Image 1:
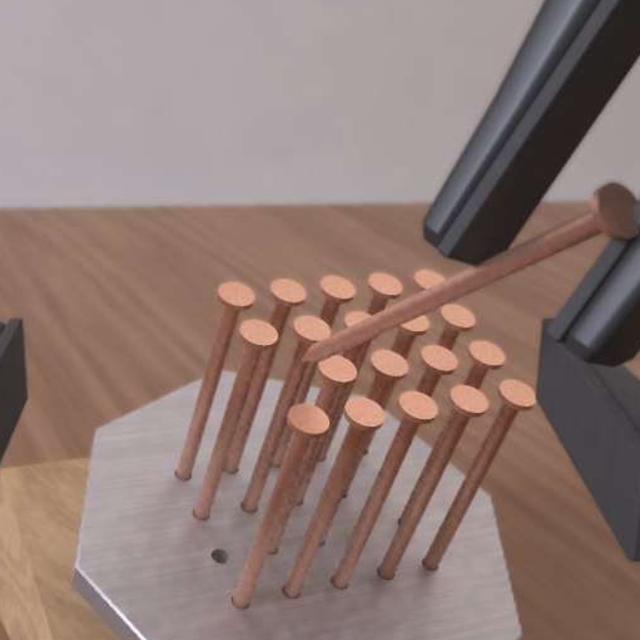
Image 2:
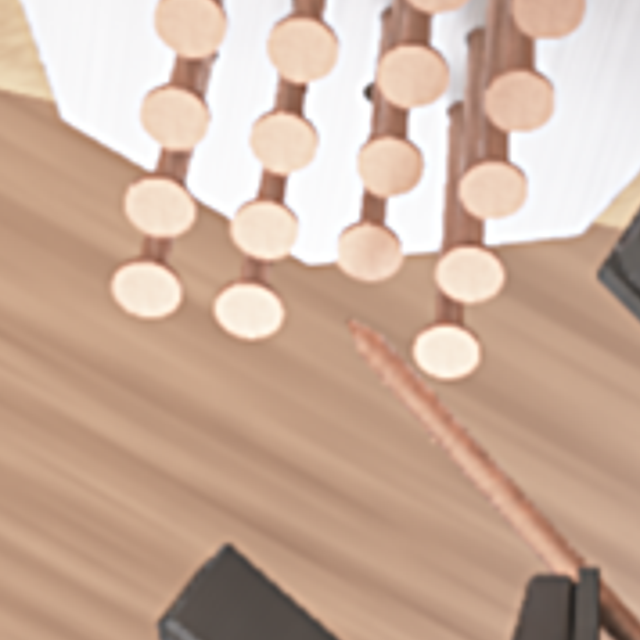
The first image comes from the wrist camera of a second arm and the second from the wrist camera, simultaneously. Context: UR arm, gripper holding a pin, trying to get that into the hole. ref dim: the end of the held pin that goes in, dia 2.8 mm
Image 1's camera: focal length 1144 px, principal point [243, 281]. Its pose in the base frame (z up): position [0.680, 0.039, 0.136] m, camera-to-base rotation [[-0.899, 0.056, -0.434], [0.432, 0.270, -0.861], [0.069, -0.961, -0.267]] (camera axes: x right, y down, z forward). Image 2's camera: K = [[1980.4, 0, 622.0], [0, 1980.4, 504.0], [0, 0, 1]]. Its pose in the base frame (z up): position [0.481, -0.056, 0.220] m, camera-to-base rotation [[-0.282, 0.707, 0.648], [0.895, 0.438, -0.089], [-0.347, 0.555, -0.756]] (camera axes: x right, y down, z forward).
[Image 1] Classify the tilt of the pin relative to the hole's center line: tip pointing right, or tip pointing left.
Left
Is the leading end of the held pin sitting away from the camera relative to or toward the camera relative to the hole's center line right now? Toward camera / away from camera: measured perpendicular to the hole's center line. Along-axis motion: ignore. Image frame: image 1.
Away
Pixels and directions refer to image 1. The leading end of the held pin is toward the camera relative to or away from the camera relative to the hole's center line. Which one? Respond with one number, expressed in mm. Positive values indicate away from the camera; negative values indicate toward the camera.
2.2
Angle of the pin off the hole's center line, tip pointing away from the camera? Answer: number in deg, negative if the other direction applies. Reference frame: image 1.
27
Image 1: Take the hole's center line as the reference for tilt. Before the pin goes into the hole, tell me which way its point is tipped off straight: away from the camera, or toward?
Away
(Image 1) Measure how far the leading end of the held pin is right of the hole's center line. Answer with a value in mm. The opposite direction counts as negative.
2.1
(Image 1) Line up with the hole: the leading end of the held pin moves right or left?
Left
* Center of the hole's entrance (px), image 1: [220, 556]
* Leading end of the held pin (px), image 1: [302, 359]
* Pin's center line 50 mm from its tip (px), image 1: [519, 257]
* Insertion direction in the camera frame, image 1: [-0.23, 0.78, 0.58]
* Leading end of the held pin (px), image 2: [348, 320]
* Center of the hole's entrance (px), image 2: [376, 93]
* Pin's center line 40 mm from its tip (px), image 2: [593, 594]
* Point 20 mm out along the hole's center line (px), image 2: [364, 194]
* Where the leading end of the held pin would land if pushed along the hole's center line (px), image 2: [377, 69]
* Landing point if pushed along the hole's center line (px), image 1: [235, 551]
